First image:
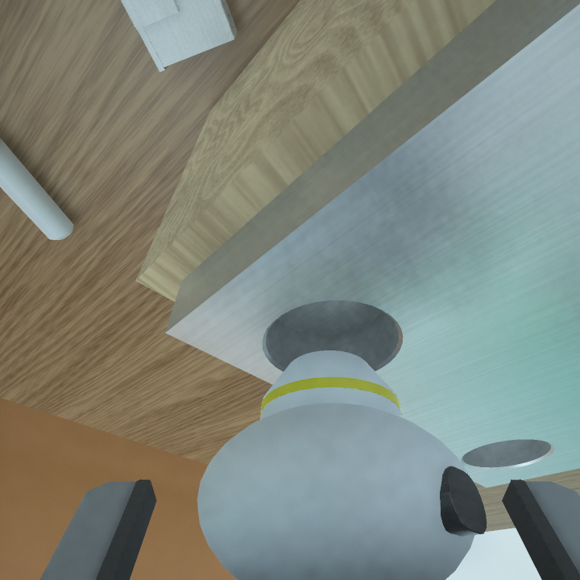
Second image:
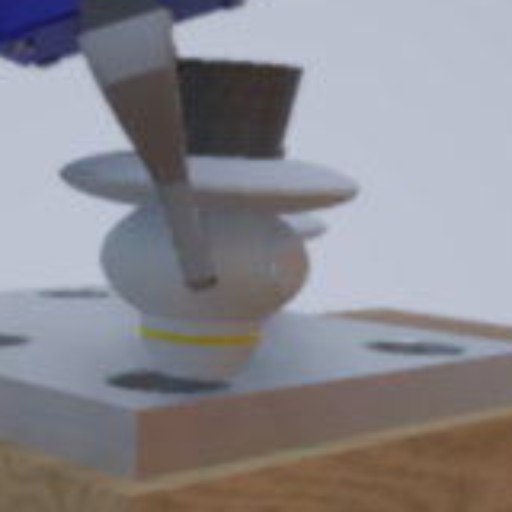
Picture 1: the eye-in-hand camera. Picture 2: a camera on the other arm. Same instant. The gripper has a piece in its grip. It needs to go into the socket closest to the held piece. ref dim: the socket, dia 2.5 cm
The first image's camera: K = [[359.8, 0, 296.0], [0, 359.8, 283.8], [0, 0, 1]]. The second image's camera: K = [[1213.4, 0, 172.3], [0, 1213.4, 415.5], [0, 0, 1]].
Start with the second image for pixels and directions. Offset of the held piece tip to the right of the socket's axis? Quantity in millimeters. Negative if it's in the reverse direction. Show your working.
Tip at (198, 371), socket at (168, 380)
Gap along the axis ≈ 2.1 mm
Pushed straight in, it lands at (197, 382)
Its miss has a component of 29.1 px right
Scale that way ≈ 4.98 px/mm
Offset = 29.1 / 4.98 = 5.8 mm
Answer: 5.8

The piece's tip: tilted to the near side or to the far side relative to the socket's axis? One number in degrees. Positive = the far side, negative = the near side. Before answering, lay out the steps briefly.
If it were straight, the piece would be seen about 80° from end-on
It's seen about 79° from end-on
Its back end leans 80 - 79 = 1° to the near side, so its tip points to the far side
Answer: 1

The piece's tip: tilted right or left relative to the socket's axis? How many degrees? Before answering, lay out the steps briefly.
Tip at (198, 371)
50 mm back along its center line: (213, 114)
If it were straight, that would be at (206, 114)
The difference has a component of 7.4 px right
At about 5.23 px/mm, that's 7.4 / 5.23 = 1.4 mm
Its back end leans asin(1.4 / 50) = 2° that way, so its tip points left
Answer: left, 2°

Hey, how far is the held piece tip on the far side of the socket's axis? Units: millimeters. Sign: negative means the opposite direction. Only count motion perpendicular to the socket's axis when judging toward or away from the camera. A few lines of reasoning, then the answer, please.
The second image: tip at (198, 371), socket at (168, 380)
The first image: tip at (328, 372), socket at (331, 346)
Let g be the gap along the axis, d the offset away from the second image's camera, and s the offset to the right in the second image
s ≈ 5.8 mm
In the second image it looks 1.9 mm out along the axis: 0.98 g + 0.18 d = 1.9
In the first image it looks -1.2 mm across the axis (right is positive): 1.0 d - 0.09 s = -1.2
Solving: g = 2.1 mm, d = -0.7 mm
Answer: -0.7
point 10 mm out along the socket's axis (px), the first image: (335, 396)
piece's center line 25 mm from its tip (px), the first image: (334, 523)
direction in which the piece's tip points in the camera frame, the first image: [0.02, -0.74, 0.68]
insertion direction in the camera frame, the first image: [0.00, -0.72, 0.70]
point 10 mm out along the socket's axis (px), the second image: (170, 331)
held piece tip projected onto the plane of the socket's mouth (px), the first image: (327, 363)
